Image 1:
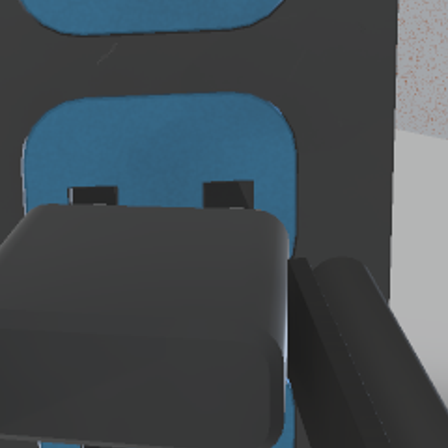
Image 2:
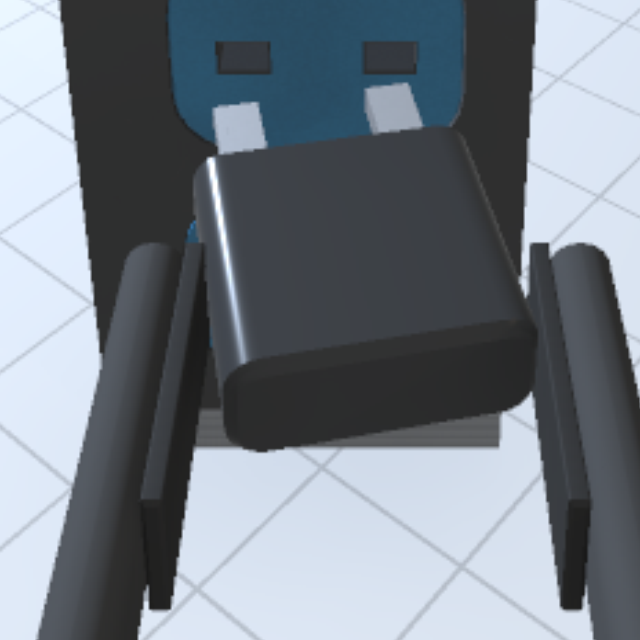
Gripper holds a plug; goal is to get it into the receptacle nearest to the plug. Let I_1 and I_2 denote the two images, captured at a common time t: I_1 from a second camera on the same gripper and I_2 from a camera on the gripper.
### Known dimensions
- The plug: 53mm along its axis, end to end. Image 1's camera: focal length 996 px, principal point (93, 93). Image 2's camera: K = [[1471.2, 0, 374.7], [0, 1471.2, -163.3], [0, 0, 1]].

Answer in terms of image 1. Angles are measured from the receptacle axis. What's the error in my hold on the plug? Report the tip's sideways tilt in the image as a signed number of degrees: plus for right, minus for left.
11°
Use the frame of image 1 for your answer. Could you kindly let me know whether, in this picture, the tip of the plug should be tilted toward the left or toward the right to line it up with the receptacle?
The tip should be tilted toward the left.
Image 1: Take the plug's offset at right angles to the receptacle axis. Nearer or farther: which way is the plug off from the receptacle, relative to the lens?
Nearer
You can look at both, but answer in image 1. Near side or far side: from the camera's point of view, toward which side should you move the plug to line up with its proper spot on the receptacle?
Far side
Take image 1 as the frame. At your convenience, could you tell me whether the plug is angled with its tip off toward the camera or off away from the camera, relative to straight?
Away
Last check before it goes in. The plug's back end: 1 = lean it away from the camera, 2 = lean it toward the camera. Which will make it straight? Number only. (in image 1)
1
